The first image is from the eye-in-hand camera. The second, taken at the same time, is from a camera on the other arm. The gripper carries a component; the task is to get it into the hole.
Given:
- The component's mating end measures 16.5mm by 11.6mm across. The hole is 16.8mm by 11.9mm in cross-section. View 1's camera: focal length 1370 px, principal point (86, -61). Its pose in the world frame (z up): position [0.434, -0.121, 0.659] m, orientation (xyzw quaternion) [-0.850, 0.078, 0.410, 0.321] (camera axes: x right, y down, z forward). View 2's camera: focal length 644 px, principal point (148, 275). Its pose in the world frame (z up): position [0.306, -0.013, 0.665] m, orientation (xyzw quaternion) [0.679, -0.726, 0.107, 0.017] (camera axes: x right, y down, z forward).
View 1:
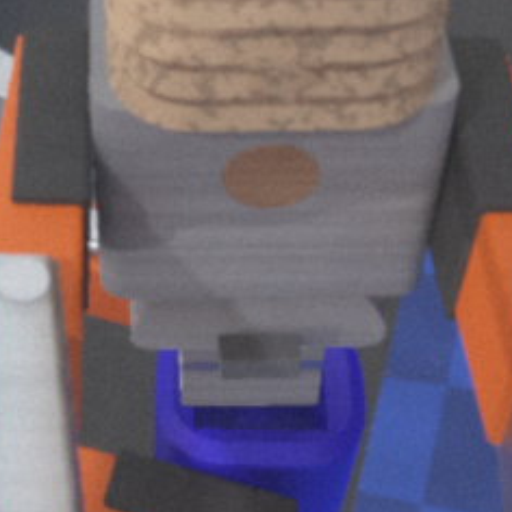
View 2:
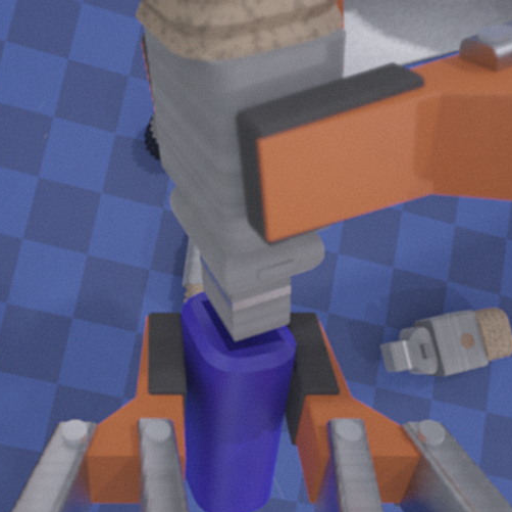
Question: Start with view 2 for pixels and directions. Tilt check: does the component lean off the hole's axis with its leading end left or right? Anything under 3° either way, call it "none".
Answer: right
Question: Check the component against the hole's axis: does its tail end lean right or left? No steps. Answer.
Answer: left
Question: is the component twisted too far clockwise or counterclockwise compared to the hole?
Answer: counterclockwise
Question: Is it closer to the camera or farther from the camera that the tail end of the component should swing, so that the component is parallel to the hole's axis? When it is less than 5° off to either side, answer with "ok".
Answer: ok
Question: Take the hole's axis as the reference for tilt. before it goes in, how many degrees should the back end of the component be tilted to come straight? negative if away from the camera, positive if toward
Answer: -4°
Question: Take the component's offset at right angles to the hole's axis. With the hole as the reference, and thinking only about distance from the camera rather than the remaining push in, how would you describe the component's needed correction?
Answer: Further from the camera
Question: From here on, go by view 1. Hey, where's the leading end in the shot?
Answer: (245, 365)
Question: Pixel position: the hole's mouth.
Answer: (258, 384)
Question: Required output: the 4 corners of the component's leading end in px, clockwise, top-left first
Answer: (180, 328), (303, 326), (313, 404), (184, 406)
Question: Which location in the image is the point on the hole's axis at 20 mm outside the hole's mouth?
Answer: (269, 310)
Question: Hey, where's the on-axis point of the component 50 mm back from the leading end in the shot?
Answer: (263, 91)
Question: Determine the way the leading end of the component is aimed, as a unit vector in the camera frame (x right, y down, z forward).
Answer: [0.04, 0.76, 0.65]
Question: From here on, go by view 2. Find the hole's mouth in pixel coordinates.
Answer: (240, 319)
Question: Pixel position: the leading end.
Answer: (244, 307)
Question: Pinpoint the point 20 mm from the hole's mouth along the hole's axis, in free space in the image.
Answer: (248, 239)
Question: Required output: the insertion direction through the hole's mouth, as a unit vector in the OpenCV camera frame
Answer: [0.01, 0.80, 0.59]
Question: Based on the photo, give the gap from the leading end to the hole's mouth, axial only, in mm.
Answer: 5 mm
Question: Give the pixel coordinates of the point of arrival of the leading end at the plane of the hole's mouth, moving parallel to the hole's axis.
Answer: (242, 325)
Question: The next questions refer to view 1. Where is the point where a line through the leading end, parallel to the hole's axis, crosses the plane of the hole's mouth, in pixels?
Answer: (243, 382)
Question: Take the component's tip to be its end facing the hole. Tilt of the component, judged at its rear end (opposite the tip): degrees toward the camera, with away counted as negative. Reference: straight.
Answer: -7°
